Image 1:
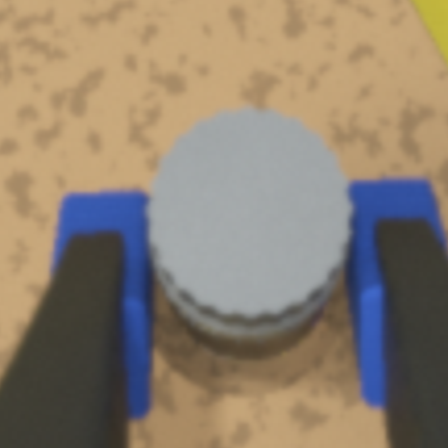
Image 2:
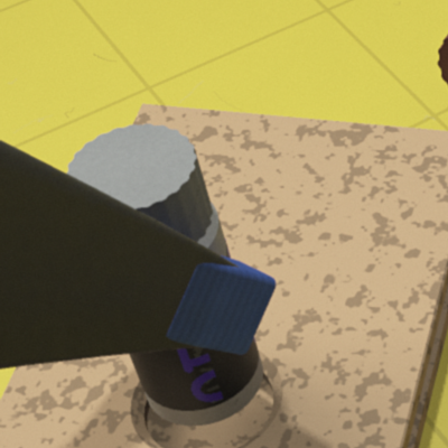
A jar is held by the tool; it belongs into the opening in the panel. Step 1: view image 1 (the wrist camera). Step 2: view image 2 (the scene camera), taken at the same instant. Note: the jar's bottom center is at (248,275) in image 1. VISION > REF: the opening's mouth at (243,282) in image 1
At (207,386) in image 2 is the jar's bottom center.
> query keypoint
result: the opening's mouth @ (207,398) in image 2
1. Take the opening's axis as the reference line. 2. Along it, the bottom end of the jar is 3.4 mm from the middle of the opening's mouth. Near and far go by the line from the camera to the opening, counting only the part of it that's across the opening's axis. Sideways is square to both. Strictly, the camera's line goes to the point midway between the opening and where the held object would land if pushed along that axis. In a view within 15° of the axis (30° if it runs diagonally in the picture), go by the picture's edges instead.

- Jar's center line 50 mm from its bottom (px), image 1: (249,215)
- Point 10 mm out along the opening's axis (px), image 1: (246,273)
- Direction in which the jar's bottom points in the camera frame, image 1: [-0.01, 0.38, 0.93]
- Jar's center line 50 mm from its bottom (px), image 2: (137,186)
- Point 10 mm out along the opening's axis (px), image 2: (196,364)
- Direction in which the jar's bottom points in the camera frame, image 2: [0.03, 0.67, 0.74]
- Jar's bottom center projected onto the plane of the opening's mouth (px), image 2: (210,397)
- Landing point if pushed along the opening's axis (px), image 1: (246,278)

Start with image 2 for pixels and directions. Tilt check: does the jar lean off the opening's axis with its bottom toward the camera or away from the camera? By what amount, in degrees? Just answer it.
Toward, 2 degrees

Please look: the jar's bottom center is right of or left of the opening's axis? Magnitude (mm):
Right, 1 mm

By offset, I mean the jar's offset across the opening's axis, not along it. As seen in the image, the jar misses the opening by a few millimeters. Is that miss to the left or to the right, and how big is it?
To the right, 1 mm
